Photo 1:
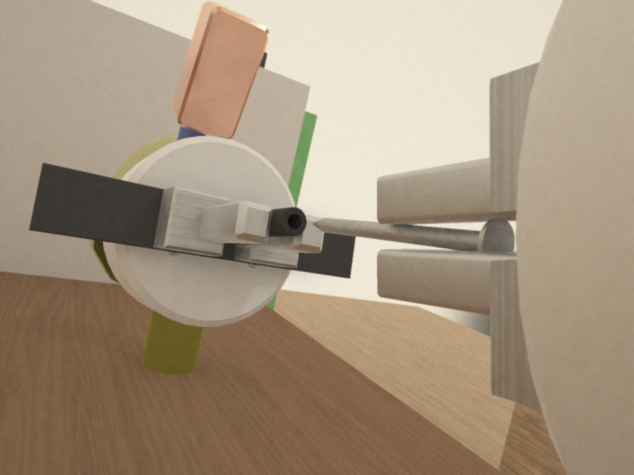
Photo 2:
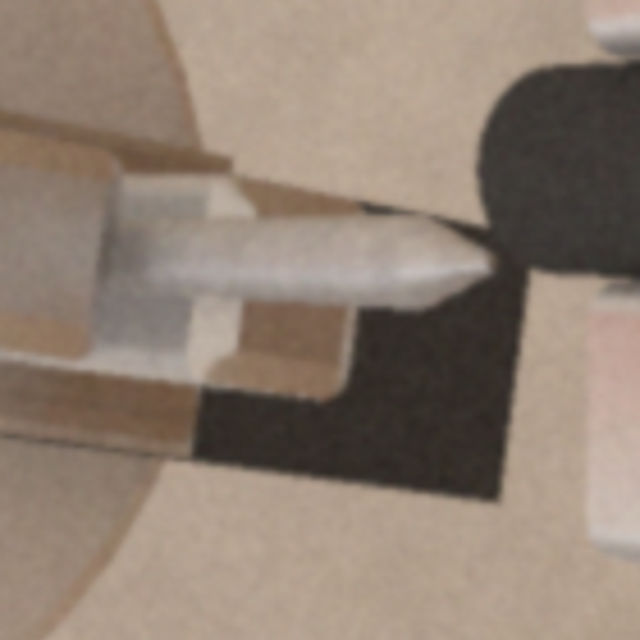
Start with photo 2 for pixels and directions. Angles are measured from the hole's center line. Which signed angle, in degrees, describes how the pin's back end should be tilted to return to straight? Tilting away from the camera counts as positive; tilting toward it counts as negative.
-5°

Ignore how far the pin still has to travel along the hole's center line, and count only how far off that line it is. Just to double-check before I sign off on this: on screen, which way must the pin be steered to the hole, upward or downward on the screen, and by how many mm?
Upward, 4.0 mm
